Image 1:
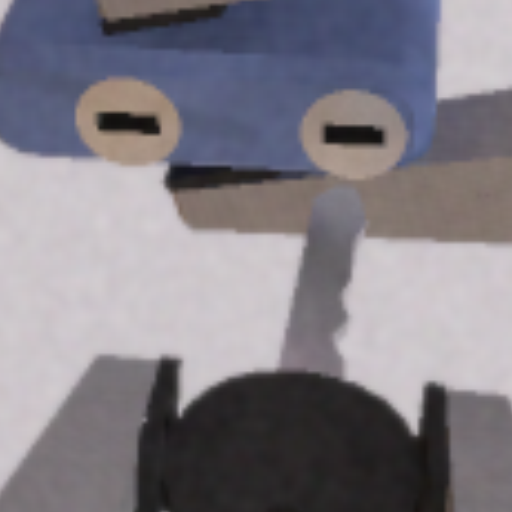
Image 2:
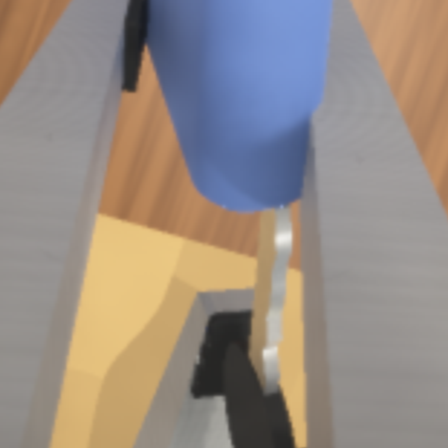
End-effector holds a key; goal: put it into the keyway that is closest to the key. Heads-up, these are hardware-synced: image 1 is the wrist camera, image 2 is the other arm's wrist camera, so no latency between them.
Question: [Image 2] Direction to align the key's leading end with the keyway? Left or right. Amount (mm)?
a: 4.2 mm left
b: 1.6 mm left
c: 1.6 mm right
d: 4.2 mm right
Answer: a

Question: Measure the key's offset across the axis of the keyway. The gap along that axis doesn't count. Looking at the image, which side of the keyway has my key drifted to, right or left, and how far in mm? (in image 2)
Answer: Right, 4.2 mm

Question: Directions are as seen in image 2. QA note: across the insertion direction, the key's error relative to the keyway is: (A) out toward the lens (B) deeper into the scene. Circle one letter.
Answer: B

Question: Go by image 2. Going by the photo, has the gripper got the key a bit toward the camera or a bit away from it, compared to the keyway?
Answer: A bit away from the camera, 1.8 mm.

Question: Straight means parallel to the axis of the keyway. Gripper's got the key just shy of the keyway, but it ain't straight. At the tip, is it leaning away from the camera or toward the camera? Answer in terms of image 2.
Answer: Toward

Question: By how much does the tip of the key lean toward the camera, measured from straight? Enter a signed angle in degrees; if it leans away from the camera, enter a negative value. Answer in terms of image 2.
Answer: 2°

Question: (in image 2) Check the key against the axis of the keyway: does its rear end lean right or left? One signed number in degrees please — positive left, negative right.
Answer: 0
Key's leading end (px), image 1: [346, 194]
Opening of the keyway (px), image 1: [353, 135]
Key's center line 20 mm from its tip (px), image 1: [326, 299]
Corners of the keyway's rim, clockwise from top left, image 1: [321, 123], [385, 127], [385, 147], [321, 143]
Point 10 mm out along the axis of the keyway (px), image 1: [347, 182]
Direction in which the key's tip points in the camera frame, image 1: [0.11, -0.59, 0.80]
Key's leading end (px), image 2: [279, 202]
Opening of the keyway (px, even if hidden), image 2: [252, 172]
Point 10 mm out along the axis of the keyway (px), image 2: [248, 230]
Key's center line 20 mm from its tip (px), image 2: [270, 306]
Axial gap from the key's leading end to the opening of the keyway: 6.2 mm
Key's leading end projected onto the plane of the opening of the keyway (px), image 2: [283, 166]
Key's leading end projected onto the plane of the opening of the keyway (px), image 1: [350, 165]

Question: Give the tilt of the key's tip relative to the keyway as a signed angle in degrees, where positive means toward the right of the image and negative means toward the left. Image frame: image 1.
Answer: +2°

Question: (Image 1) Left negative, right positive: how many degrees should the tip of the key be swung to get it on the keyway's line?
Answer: -2°
